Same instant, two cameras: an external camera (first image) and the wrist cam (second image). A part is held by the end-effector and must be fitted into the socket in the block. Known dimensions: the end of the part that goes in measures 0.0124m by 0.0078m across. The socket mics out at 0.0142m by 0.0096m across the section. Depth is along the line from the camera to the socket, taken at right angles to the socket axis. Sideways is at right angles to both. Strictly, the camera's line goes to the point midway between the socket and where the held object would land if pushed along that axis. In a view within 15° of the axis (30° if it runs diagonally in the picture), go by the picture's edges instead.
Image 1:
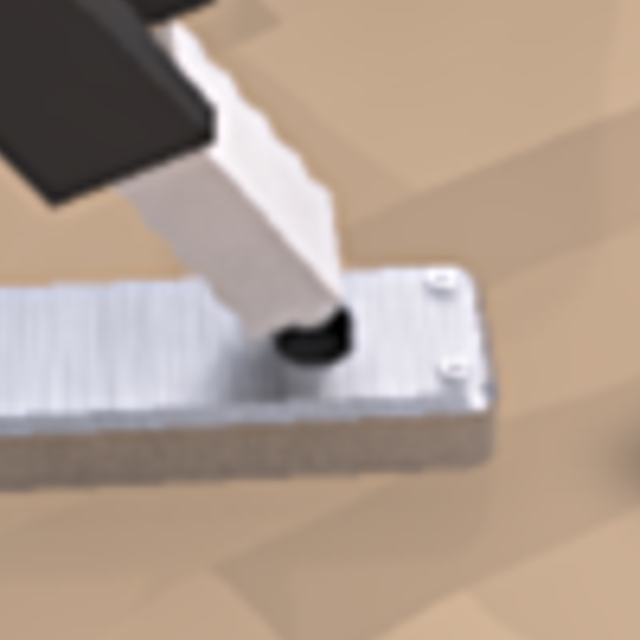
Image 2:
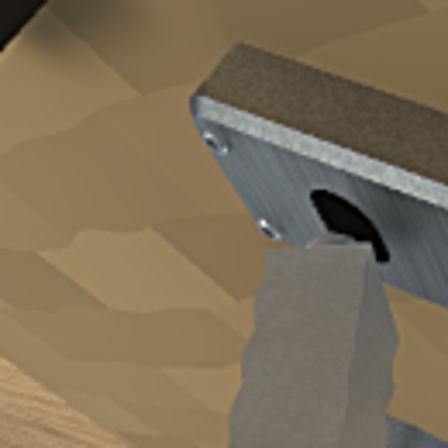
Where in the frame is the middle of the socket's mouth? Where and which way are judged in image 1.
(314, 331)
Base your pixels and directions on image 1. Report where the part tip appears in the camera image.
(312, 291)
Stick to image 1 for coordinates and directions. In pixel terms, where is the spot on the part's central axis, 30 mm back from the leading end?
(193, 158)
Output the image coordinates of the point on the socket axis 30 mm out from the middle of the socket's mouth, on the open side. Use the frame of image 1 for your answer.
(311, 142)
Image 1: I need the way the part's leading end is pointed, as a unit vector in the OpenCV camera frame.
[0.50, 0.53, 0.68]
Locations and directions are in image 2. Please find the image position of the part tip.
(340, 265)
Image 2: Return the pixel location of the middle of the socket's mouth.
(350, 227)
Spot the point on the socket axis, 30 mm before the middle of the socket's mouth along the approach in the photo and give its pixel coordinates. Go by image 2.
(219, 410)
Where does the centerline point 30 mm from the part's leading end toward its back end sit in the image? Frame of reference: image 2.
(310, 446)
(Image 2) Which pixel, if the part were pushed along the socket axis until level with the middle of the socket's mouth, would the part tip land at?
(357, 241)
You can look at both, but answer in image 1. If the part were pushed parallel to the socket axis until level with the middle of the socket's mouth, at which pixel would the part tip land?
(313, 316)
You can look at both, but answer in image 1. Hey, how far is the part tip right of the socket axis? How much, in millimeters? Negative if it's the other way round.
-0.1
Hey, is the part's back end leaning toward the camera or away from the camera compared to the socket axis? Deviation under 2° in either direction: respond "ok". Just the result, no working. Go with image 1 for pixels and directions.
Toward
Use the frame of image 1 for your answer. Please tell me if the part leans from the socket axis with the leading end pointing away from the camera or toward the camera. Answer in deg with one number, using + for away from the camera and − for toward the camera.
+13
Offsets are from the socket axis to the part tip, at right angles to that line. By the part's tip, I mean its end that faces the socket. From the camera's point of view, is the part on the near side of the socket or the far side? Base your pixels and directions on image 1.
The far side.
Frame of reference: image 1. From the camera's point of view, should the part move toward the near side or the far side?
Toward the near side.
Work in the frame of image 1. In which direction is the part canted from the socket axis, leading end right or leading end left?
Right
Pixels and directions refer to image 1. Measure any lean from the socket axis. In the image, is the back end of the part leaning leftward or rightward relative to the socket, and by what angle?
Leftward, 29°
